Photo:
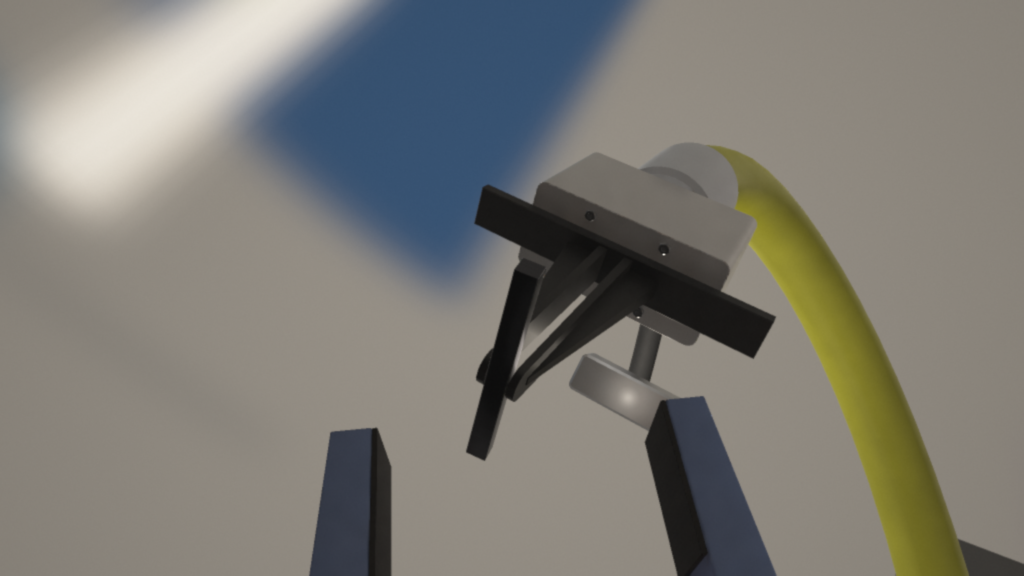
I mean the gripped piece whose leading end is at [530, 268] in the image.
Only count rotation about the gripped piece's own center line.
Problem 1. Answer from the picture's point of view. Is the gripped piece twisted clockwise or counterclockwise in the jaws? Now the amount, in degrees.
8.5° counterclockwise
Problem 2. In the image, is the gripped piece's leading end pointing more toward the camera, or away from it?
toward
